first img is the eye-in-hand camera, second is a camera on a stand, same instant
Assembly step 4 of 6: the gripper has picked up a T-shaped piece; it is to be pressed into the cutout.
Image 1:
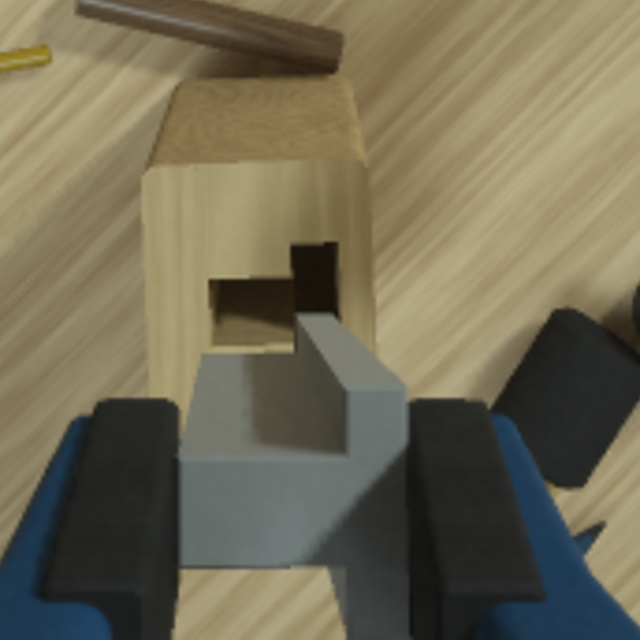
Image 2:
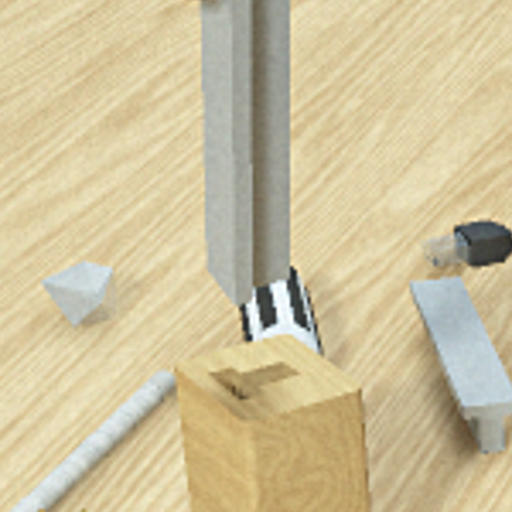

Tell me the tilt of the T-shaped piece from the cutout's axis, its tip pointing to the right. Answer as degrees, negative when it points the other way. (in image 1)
-1.4

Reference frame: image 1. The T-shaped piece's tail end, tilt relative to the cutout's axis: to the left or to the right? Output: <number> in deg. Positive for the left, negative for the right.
-1.4

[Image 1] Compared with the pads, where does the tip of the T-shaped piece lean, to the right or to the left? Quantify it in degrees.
Left, 1.9°

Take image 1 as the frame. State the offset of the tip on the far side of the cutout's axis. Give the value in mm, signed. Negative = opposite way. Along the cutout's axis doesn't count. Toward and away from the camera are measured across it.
+0.4

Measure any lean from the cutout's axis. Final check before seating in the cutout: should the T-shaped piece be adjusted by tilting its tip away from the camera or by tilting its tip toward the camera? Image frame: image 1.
It should be adjusted by tilting its tip 15.3° toward the camera.

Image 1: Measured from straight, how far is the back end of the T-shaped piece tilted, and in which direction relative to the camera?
15.3°, toward the camera
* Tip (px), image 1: x=266, y=383
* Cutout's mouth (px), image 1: x=275, y=310
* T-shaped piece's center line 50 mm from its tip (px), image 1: x=276, y=426
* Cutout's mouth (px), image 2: x=258, y=377
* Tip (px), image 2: x=251, y=280
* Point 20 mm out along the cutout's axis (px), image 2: x=252, y=312
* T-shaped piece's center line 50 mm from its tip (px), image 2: x=250, y=130
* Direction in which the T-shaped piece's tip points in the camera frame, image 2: [-0.16, 0.76, 0.63]
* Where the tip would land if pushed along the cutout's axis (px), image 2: x=261, y=376
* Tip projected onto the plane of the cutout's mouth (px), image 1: x=269, y=313
